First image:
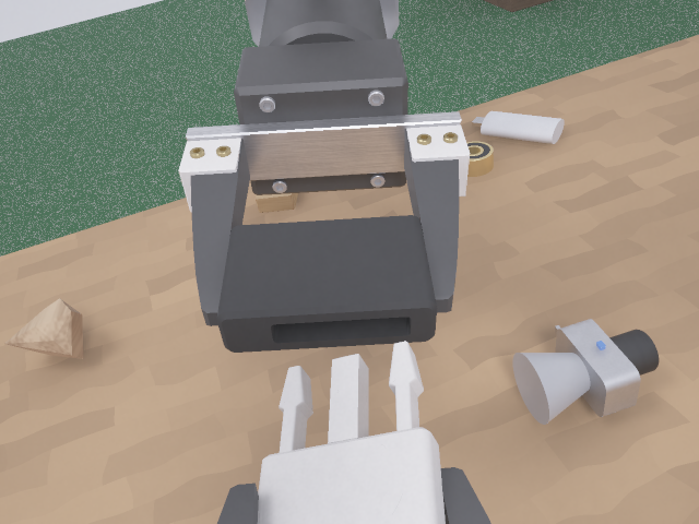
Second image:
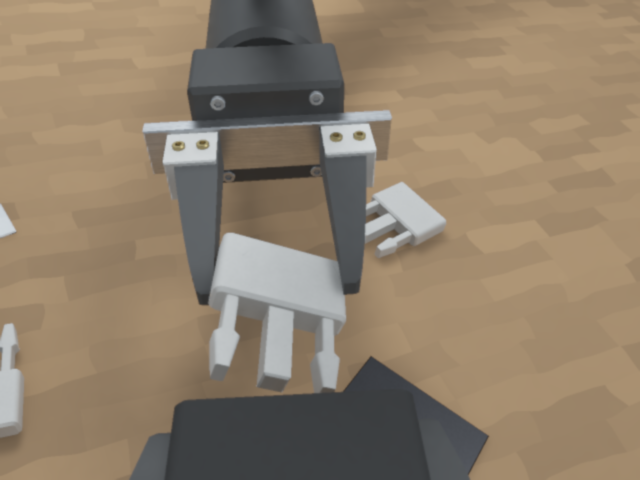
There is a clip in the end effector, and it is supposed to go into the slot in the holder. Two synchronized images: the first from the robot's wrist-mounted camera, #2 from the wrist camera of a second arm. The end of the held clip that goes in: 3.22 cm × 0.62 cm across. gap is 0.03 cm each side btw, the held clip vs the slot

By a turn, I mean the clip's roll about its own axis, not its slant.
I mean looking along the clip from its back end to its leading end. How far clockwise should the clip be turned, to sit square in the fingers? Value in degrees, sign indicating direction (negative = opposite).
21

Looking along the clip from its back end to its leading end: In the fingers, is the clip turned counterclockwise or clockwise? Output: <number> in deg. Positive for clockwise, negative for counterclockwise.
-21

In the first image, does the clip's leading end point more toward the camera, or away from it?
away
